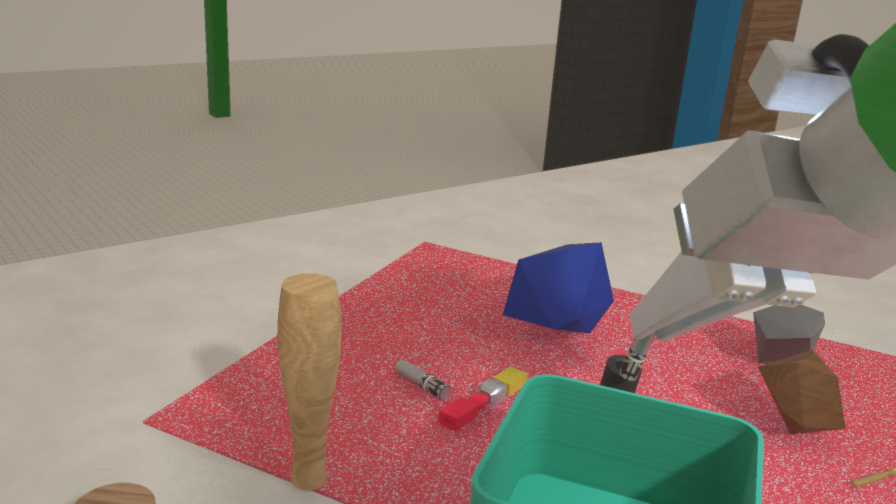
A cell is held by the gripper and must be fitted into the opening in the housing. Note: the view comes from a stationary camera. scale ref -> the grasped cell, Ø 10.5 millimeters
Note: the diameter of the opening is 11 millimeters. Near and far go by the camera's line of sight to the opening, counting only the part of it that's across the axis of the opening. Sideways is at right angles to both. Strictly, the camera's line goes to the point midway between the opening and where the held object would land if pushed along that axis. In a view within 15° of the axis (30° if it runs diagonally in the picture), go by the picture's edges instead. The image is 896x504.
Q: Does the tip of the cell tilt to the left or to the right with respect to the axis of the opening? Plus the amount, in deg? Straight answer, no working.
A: Left, 5°
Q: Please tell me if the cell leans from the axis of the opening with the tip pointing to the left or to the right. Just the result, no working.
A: Left
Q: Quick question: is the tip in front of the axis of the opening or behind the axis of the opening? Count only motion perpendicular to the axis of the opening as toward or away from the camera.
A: In front
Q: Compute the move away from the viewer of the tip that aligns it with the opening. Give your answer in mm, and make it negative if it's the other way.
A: 16.9
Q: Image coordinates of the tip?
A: (627, 375)
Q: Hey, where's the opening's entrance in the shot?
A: (624, 365)
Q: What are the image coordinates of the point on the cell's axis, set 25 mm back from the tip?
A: (642, 341)
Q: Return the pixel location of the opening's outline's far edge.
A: (626, 360)
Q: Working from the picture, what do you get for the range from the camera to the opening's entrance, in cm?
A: 53.2 cm
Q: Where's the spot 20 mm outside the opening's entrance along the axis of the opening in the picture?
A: (632, 339)
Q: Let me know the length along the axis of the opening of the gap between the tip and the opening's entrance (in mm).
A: 5.7 mm
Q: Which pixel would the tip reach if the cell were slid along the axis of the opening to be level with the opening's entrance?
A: (625, 382)
